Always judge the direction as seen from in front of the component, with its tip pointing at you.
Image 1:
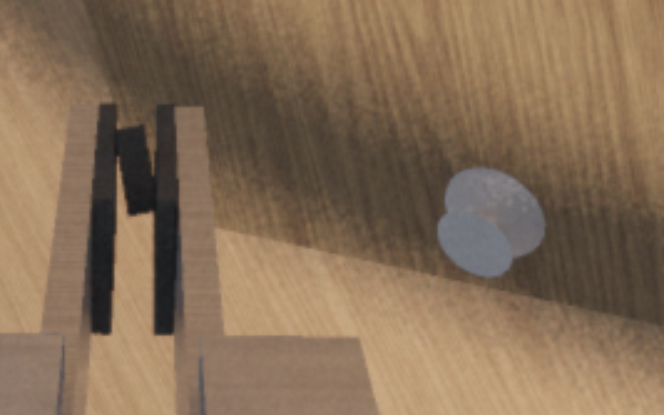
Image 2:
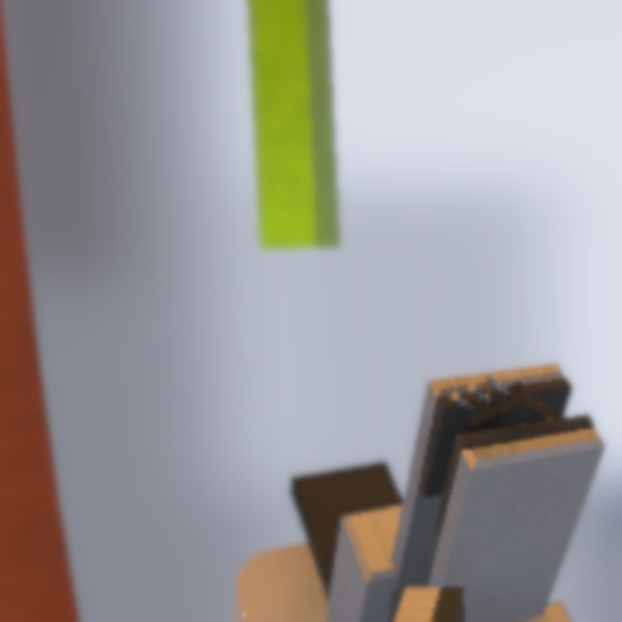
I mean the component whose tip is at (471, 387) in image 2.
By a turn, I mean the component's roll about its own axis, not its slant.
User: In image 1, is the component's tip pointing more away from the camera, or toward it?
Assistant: Away
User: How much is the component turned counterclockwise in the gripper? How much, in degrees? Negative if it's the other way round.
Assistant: -12
